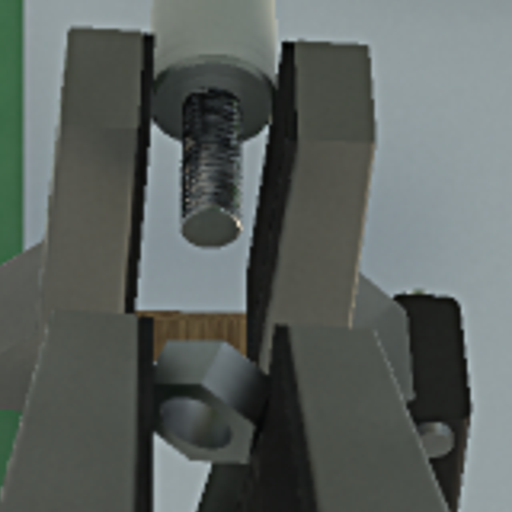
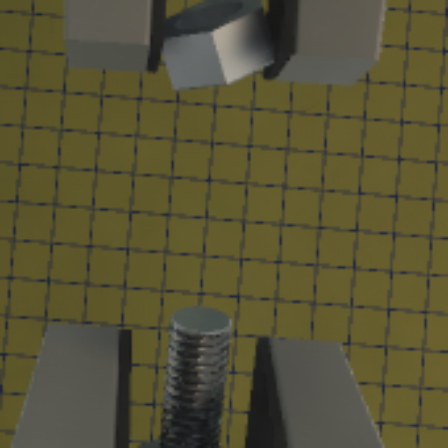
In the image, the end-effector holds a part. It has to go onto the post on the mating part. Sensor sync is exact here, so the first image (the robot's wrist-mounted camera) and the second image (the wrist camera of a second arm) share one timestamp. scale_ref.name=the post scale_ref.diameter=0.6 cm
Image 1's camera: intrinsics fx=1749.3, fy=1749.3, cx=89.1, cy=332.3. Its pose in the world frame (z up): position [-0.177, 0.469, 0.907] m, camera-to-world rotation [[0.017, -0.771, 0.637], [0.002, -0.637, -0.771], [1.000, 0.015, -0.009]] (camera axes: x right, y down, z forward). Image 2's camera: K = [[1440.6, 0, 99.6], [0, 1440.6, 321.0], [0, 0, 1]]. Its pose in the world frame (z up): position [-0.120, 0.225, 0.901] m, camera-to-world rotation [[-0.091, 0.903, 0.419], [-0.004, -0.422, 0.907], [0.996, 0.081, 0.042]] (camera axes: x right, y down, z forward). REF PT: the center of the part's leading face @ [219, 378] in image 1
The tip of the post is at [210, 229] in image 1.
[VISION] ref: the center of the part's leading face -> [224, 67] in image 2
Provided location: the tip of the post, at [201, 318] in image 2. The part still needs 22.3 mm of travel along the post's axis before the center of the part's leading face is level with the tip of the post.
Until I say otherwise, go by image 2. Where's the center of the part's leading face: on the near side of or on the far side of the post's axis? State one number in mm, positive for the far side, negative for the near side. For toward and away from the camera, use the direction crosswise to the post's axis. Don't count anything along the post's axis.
6.5
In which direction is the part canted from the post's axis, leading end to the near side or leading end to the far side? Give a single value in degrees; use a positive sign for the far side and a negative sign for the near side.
2
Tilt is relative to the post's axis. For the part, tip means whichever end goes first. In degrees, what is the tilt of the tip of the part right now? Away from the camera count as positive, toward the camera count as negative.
+2°
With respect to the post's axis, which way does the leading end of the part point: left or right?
Right
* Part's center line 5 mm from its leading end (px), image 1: [196, 422]
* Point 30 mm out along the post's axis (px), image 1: [207, 497]
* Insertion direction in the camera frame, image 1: [0.05, -0.79, 0.62]
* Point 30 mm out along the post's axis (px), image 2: [233, 0]
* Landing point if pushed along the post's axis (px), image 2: [202, 290]
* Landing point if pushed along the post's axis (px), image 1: [220, 183]
